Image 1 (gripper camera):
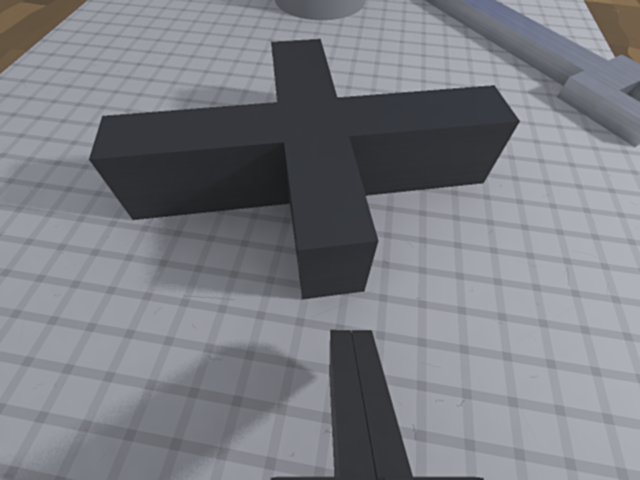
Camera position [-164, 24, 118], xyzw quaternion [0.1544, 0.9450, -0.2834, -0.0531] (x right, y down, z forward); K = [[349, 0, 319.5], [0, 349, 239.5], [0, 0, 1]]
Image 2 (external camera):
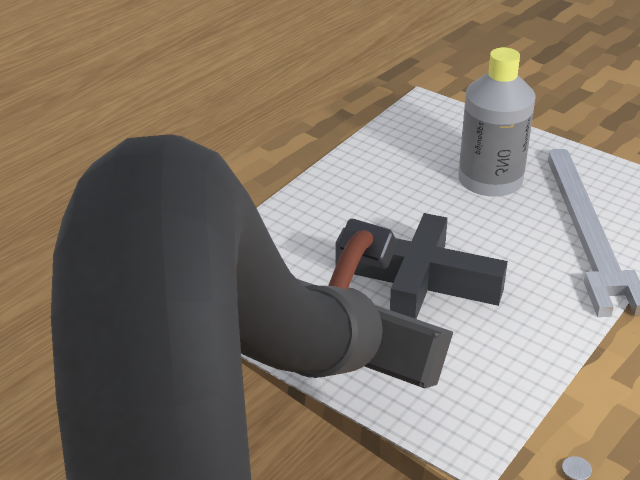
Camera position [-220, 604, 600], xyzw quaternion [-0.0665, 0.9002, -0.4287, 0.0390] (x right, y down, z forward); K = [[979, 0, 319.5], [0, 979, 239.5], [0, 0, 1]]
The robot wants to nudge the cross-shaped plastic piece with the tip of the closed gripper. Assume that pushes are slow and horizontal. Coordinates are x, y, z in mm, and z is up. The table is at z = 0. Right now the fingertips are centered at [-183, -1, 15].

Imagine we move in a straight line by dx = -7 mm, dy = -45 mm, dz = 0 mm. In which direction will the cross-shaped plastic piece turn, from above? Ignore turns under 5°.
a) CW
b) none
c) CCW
b

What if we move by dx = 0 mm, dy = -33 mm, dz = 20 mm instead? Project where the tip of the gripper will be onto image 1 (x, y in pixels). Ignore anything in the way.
[314, 222]

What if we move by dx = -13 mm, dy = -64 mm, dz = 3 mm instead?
[322, 178]

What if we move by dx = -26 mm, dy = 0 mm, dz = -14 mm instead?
[416, 336]
